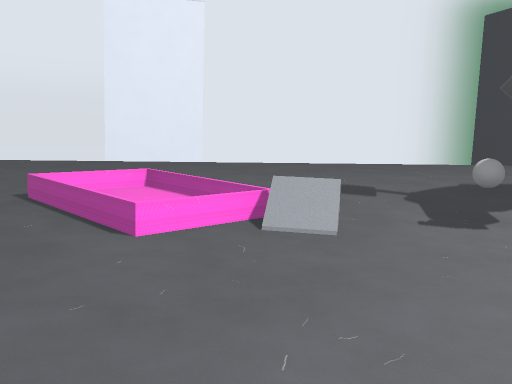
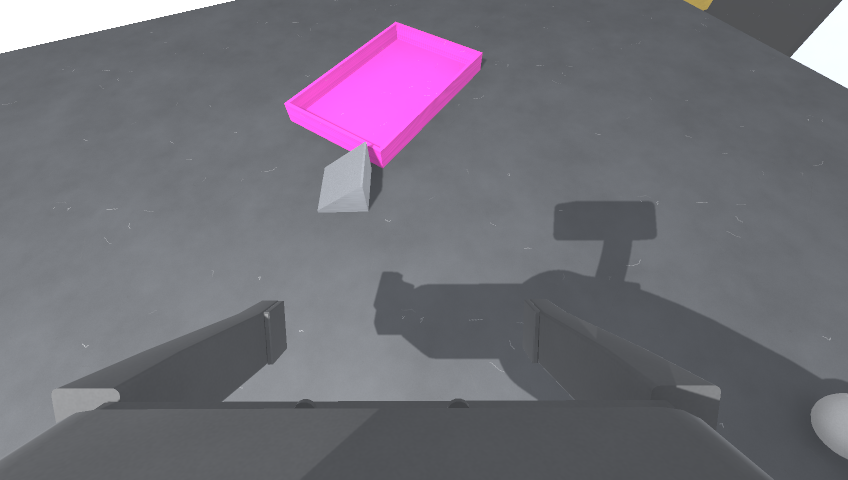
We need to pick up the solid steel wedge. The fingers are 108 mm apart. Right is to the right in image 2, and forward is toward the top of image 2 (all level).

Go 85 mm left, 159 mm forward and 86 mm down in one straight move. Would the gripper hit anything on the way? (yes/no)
no
